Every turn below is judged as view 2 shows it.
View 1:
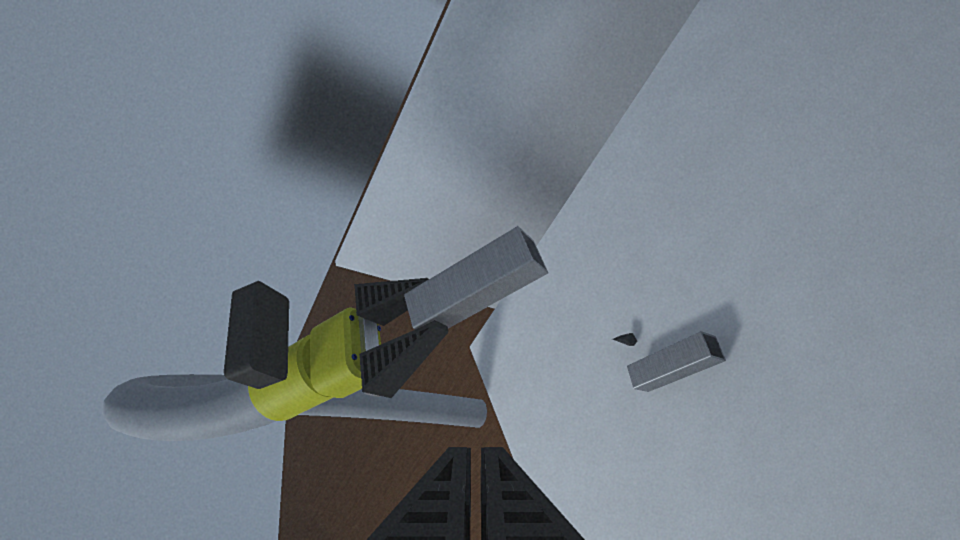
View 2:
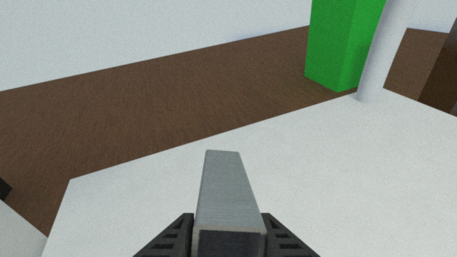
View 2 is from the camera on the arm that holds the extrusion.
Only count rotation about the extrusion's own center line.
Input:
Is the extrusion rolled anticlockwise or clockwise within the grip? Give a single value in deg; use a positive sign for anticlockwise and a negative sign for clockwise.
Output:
-5.6
